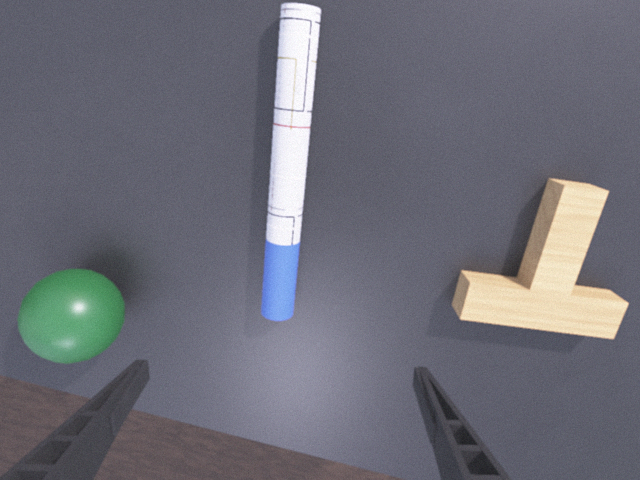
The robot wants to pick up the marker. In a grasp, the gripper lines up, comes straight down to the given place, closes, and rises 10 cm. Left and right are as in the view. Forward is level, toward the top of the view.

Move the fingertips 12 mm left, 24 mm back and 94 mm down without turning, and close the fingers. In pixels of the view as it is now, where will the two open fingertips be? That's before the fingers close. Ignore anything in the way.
[200, 295] and [349, 299]

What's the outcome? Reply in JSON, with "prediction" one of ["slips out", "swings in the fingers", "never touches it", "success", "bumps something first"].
{"prediction": "success"}
